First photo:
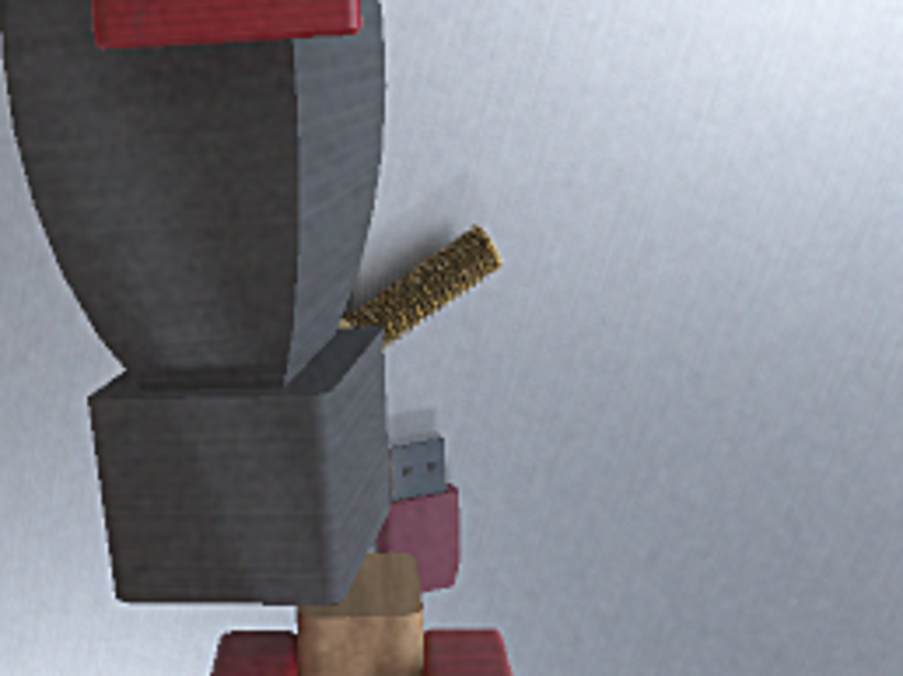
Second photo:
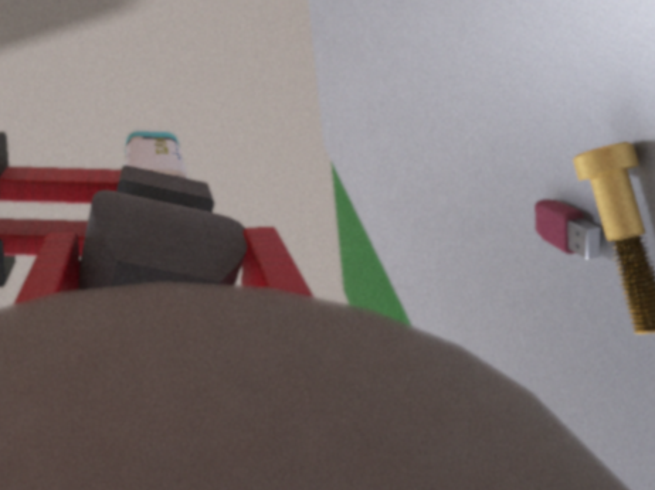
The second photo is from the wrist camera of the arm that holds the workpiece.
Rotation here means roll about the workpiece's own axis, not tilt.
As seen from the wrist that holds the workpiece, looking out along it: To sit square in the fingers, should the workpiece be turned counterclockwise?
yes
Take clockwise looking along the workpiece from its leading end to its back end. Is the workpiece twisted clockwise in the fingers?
no
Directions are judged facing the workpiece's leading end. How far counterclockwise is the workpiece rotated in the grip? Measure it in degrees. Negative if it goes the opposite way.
15
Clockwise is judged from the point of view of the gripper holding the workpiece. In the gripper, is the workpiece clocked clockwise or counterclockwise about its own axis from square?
clockwise
